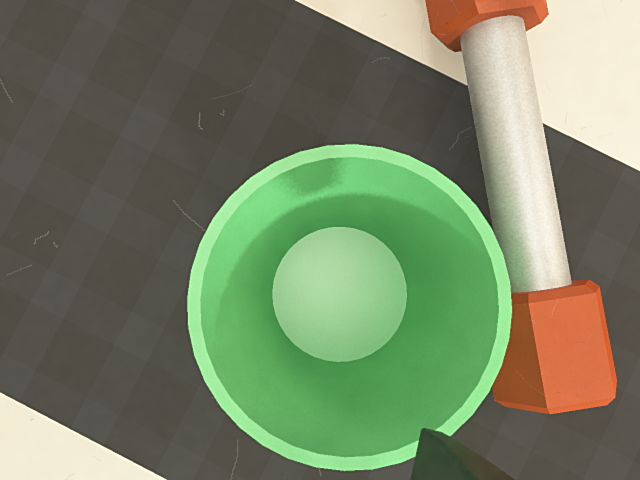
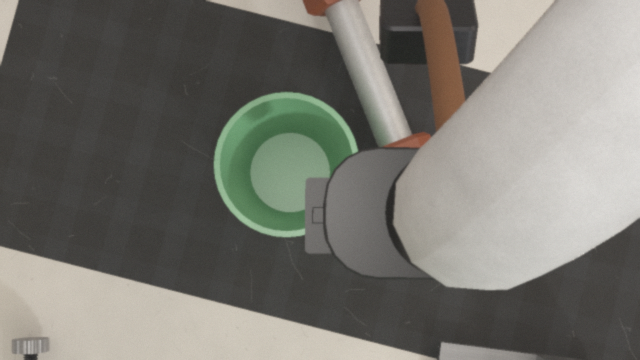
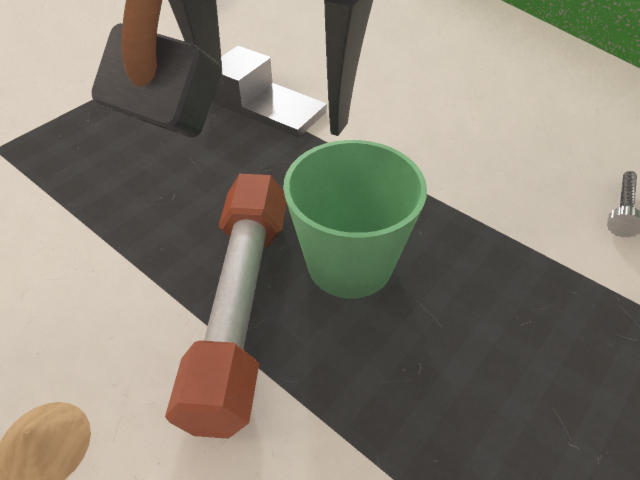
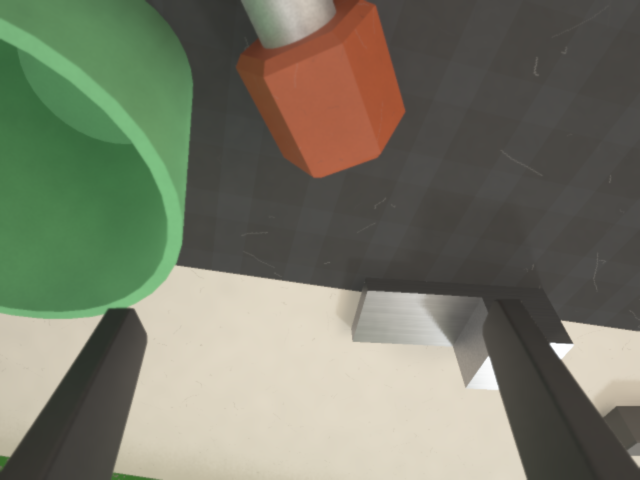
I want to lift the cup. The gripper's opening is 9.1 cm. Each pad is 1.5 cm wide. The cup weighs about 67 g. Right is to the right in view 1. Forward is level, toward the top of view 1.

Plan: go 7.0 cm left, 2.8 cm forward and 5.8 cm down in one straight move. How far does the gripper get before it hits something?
About 1.8 cm
